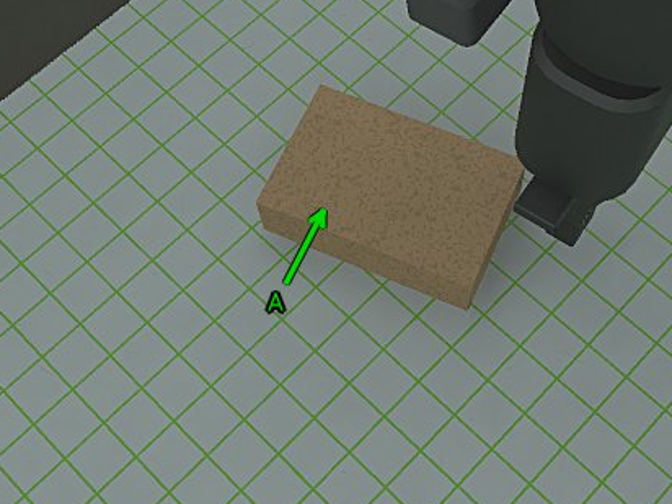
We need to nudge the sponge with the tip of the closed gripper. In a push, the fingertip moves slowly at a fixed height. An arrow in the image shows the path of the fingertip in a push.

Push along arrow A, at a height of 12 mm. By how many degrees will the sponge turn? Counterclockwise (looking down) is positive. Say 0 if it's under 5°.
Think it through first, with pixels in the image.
The push goes from (286, 282) to (322, 211).
In the image, it goes mostly up.
The center of mass is at (392, 195).
The push's line passes left of the center of mass.
Pushing up, left of the center of mass, turns it clockwise.
Answer: -17
